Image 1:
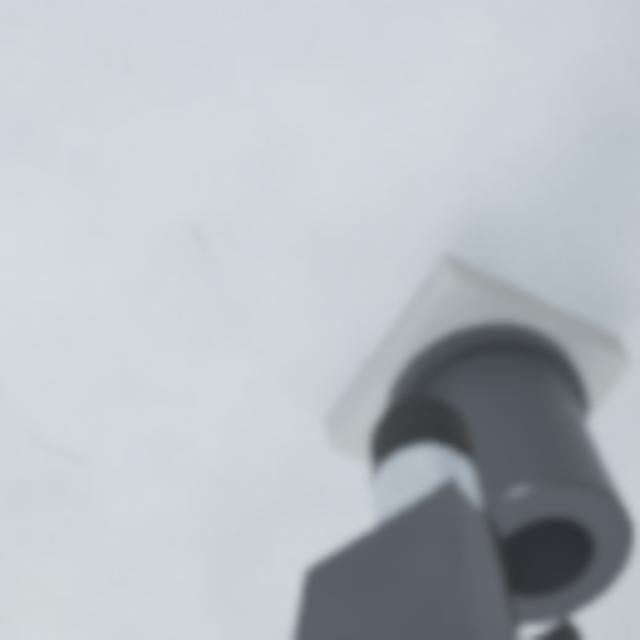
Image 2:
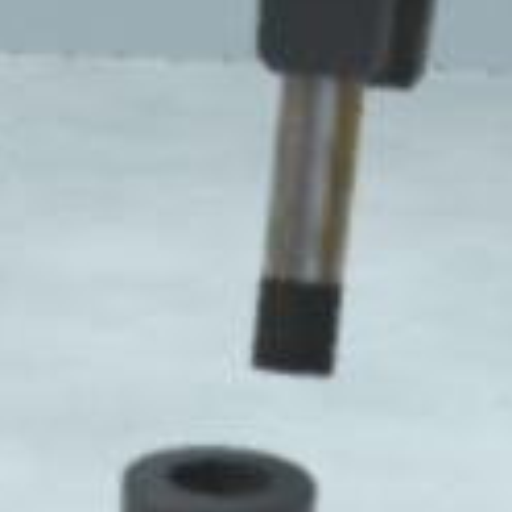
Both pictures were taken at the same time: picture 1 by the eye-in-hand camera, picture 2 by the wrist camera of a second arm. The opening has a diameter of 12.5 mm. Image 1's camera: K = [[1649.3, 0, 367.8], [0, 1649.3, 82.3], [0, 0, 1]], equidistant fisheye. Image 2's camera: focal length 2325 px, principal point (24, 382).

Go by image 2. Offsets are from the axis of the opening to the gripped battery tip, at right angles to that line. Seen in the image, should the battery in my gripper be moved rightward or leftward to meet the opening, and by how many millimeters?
Leftward, 7.9 mm
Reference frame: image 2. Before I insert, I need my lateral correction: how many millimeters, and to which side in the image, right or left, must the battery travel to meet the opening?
7.9 mm, left
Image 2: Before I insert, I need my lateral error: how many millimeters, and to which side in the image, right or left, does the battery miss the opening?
7.9 mm, right
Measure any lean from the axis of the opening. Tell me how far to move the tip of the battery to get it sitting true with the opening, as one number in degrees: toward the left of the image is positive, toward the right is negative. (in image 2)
-3°
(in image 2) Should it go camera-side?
Yes.
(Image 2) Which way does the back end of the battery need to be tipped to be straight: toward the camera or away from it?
The back end needs to be tipped toward the camera.
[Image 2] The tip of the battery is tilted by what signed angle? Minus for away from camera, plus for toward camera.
+13°
